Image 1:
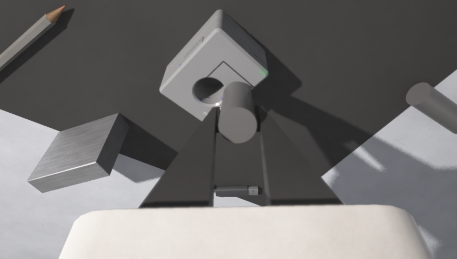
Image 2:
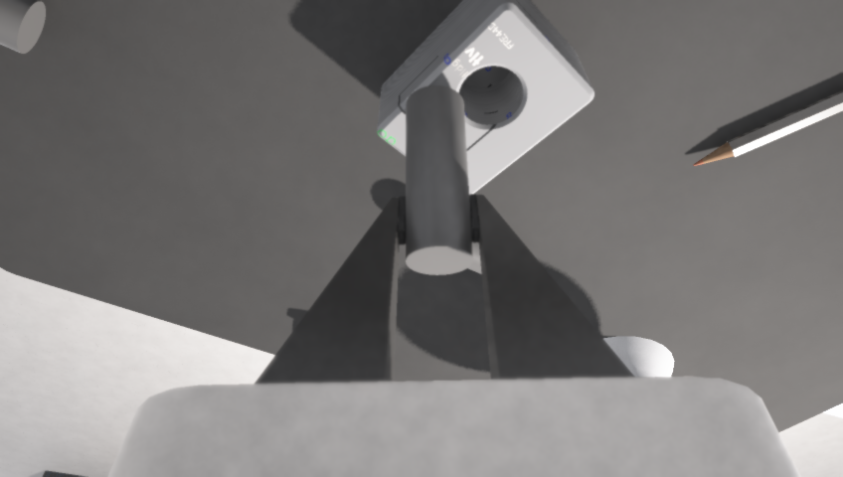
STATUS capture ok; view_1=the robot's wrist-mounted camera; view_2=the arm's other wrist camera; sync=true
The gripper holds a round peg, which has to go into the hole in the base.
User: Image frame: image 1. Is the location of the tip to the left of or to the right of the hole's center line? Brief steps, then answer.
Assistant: Tip at (237, 95), hole at (209, 92)
Gap along the axis ≈ 4.6 mm
Pushed straight in, it lands at (237, 92)
Its miss has a component of 27.5 px to the right
Scale that way ≈ 1.32 px/mm
Offset = 27.5 / 1.32 = 20.8 mm
=> right

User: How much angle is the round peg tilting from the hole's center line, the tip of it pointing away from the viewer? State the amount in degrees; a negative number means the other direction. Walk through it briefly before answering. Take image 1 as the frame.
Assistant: Tip at (237, 95)
50 mm back along its center line: (237, 117)
If it were straight, that would be at (237, 141)
The difference has a component of 20.6 px toward the viewer
At about 1.24 px/mm, that's 20.6 / 1.24 = 16.6 mm
Its back end leans asin(16.6 / 50) = 19° that way, so its tip points away from the viewer
=> 19

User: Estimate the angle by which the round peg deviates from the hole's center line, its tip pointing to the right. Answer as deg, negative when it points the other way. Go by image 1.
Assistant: 2

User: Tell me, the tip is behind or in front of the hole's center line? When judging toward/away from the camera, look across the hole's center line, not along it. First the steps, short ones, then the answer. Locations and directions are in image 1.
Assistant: Image 1: tip at (237, 95), hole at (209, 92)
Image 2: tip at (434, 105), hole at (491, 98)
Let g be the gap along the axis, d the offset away from image 1's camera, and s the offset to the right in image 1
s ≈ 20.9 mm
In image 1 it looks -0.1 mm out along the axis: 0.57 g + 0.82 d - 0.07 s = -0.1
In image 2 it looks -1.9 mm out along the axis: 0.49 g - 0.83 d - 0.26 s = -1.9
Solving: g = 4.6 mm, d = -1.5 mm
=> in front

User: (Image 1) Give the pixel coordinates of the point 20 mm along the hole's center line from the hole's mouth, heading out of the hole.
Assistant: (207, 108)

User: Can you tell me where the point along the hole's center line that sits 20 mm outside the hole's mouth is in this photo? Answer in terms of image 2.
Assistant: (496, 127)

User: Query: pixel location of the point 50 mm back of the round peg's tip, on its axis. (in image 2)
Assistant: (438, 225)

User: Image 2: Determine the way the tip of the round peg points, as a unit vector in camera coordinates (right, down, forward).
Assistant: [-0.01, -0.90, 0.44]

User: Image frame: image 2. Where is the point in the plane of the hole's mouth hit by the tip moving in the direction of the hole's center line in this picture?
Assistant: (434, 99)
